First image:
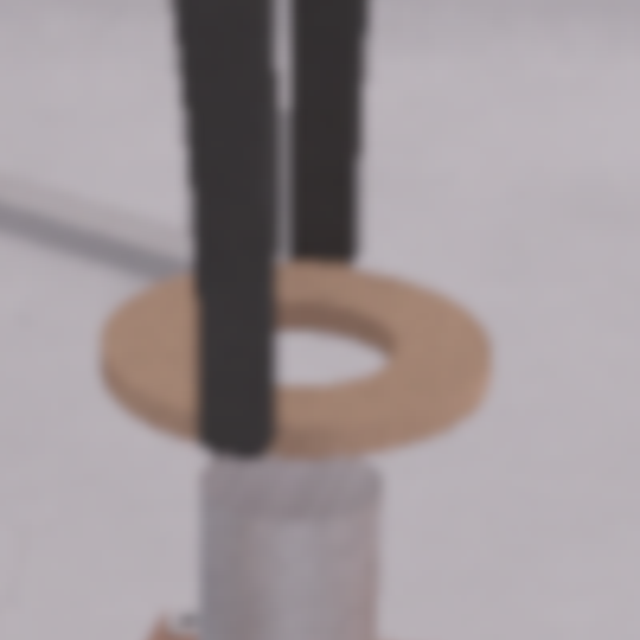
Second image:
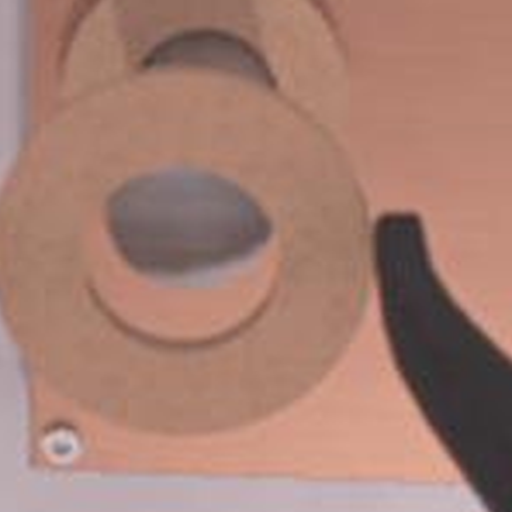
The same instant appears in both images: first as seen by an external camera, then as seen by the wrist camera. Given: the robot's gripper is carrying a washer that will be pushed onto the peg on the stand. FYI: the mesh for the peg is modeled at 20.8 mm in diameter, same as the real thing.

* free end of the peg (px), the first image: (291, 480)
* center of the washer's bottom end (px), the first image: (295, 374)
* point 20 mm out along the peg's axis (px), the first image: (296, 319)
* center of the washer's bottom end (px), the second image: (182, 249)
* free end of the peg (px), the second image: (189, 212)
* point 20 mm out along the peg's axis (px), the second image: (181, 267)
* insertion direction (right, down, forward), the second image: [-0.01, -0.32, 0.95]
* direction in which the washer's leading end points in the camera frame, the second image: [-0.02, -0.32, 0.95]
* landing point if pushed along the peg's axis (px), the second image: (188, 213)
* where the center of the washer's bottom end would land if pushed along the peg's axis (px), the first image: (292, 481)
